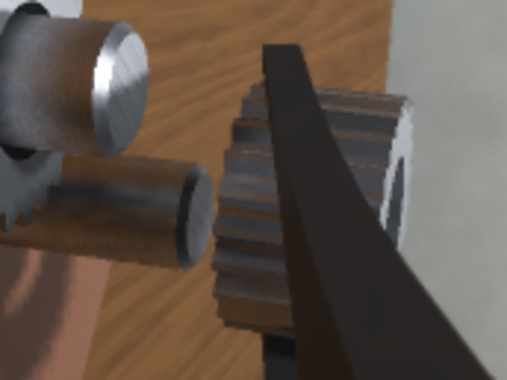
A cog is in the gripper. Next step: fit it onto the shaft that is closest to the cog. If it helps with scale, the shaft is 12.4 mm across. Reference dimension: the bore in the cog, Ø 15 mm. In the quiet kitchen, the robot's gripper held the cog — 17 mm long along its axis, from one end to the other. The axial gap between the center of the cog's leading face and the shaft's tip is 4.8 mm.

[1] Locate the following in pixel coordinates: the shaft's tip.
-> [201, 217]
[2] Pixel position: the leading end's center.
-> [246, 203]
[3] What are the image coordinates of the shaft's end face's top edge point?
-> [206, 172]
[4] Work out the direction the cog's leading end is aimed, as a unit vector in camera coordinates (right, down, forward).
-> [-0.96, -0.11, 0.27]
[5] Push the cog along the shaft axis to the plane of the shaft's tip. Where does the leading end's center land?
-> [206, 198]
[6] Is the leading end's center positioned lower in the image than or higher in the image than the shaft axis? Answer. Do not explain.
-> higher
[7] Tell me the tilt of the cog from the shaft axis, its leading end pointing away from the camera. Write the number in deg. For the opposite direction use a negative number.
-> -1
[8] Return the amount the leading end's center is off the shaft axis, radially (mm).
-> 3 mm
